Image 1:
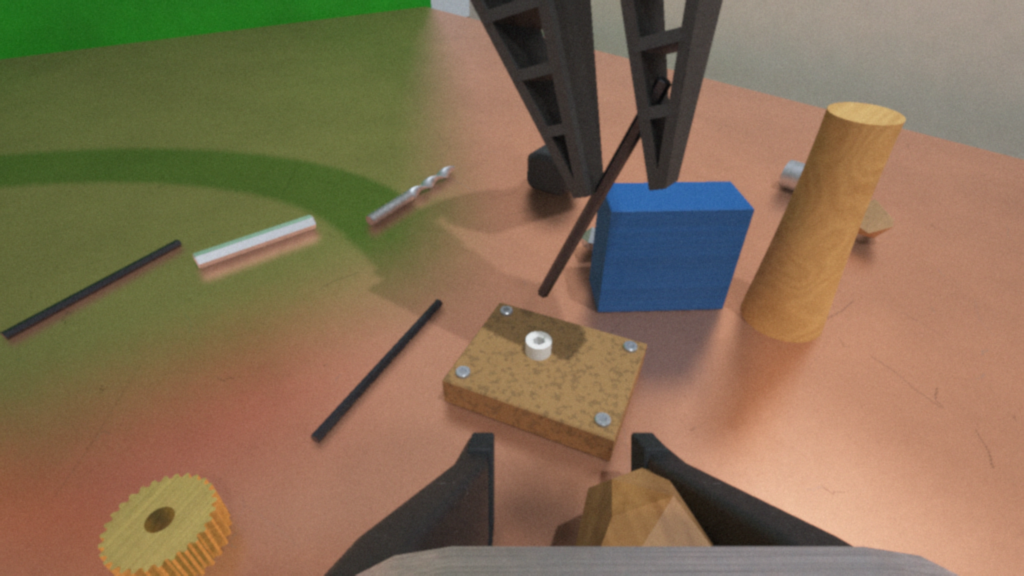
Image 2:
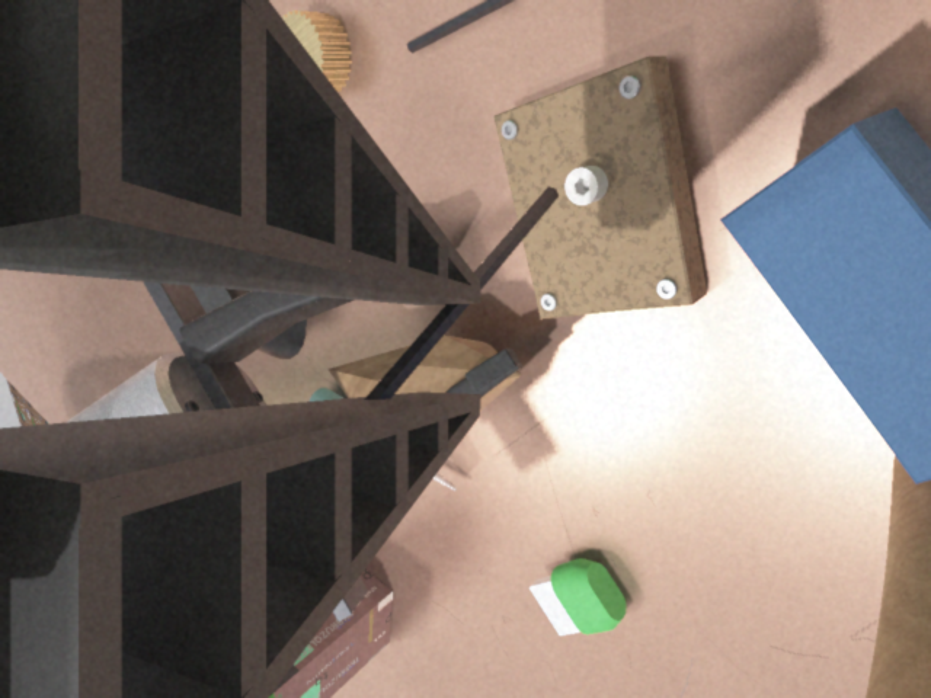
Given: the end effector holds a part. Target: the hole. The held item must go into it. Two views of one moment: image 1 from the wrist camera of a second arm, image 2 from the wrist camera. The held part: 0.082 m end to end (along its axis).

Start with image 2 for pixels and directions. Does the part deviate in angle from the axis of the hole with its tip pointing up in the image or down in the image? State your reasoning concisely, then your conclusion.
Tip at (551, 193)
50 mm back along its center line: (443, 321)
If it were straight, that would be at (408, 233)
The difference has a component of 95.0 px down in the image
At about 5.31 px/mm, that's 95.0 / 5.31 = 17.9 mm
Its tail end leans asin(17.9 / 50) = 21° that way, so its tip points up in the image
=> Up

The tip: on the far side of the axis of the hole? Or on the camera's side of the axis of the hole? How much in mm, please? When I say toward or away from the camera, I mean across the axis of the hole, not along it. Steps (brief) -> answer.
Image 2: tip at (551, 193), hole at (581, 186)
Image 1: tip at (542, 294), hole at (538, 340)
Let g be the gap along the axis, d the offset away from image 2's camera, and s the offset downward in image 2
s ≈ -0.5 mm
In image 2 it looks 7.0 mm out along the axis: 0.5 g + 0.87 d = 7.0
In image 1 it looks 16.1 mm out along the axis: 0.73 g - 0.65 d - 0.21 s = 16.1
Solving: g = 19.2 mm, d = -3.0 mm
=> Camera's side, 3.0 mm

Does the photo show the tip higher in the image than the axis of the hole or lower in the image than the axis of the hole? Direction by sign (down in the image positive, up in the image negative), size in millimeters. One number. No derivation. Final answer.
-0.5
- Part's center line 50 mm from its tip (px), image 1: (606, 182)
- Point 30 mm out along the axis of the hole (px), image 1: (541, 274)
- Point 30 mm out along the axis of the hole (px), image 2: (517, 205)
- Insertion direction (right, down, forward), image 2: [0.63, -0.33, 0.70]
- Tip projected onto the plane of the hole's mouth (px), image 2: (590, 182)
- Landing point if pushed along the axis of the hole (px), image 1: (540, 334)
